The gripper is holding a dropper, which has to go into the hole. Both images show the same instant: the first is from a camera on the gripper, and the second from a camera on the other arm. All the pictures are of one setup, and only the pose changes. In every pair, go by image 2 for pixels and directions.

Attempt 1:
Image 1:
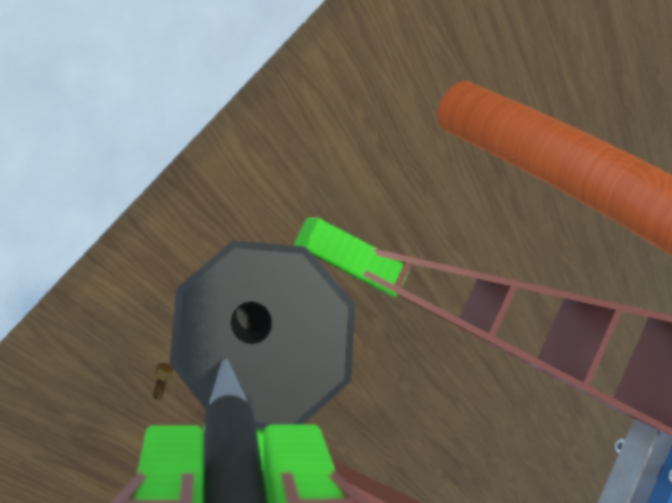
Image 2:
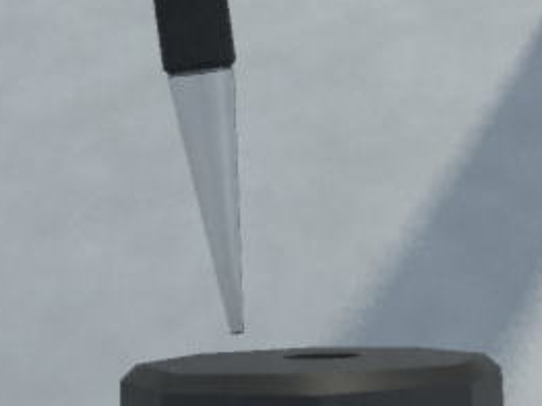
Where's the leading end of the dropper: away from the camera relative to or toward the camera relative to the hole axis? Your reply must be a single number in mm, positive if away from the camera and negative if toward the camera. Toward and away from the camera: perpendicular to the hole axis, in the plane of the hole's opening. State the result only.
+1.4
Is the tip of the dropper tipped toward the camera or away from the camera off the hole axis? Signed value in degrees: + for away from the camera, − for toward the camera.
+9
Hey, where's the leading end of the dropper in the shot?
(237, 333)
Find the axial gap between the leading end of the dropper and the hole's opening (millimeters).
3.4 mm

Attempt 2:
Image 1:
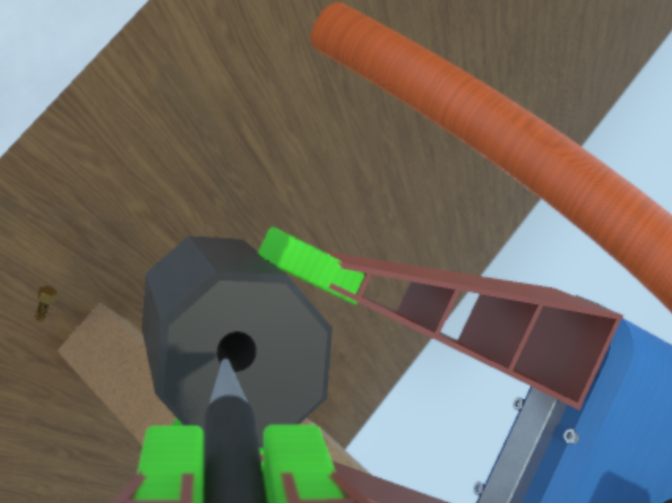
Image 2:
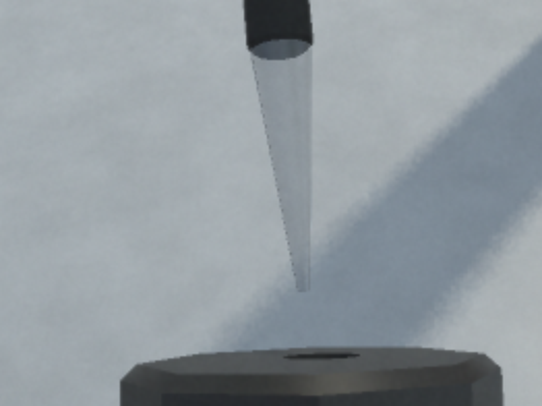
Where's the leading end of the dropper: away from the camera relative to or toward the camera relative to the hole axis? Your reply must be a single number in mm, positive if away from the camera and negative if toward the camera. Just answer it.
+3.9
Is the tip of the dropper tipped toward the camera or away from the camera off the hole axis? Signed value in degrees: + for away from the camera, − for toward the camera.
-7
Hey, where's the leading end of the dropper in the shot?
(303, 290)
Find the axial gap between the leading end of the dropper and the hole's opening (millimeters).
8.9 mm

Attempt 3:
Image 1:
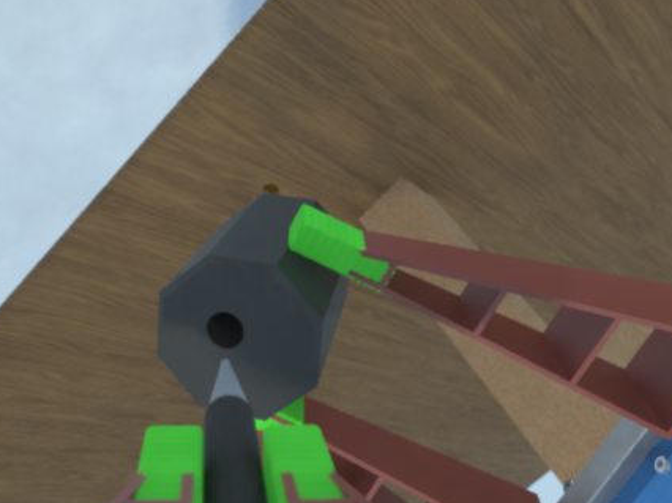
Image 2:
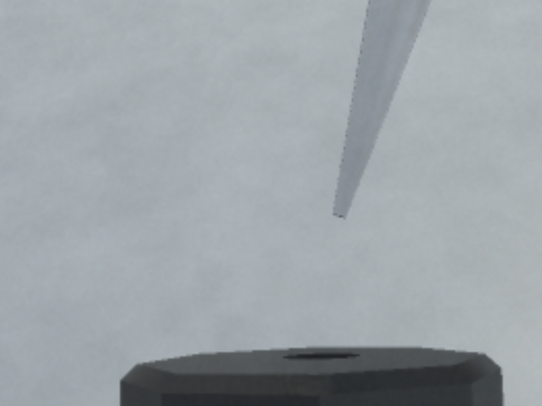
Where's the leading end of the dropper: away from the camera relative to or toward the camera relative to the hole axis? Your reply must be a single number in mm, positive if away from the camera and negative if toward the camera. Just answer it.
-4.5
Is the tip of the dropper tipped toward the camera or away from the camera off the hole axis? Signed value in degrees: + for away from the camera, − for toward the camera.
+10
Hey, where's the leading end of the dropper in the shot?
(339, 216)
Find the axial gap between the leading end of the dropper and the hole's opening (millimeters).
19.0 mm

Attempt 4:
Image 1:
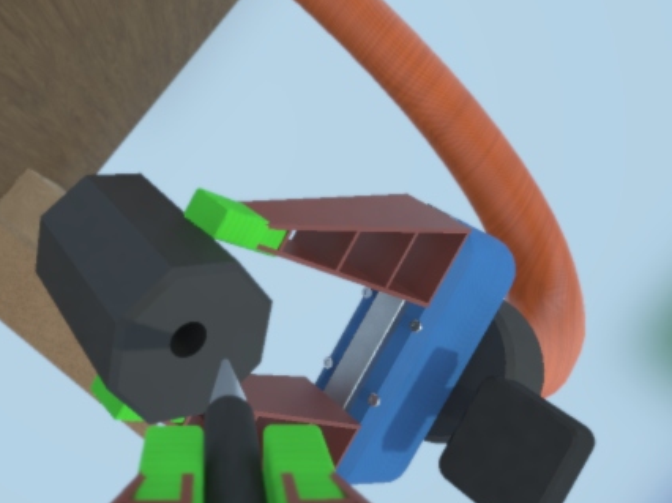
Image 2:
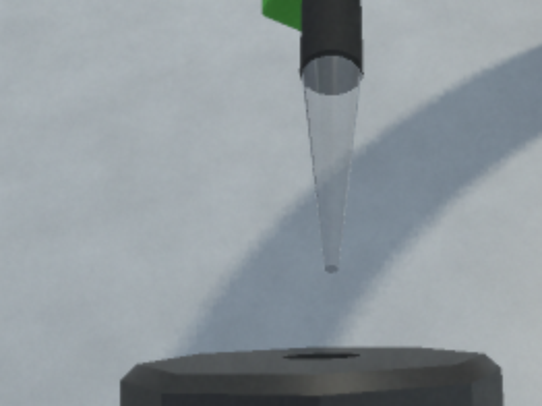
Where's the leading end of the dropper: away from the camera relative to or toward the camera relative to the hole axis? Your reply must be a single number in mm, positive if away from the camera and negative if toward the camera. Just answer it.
-4.4
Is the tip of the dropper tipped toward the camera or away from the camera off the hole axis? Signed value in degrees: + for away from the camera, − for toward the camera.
-34
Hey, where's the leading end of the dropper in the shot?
(331, 269)
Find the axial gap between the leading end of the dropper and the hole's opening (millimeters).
11.8 mm
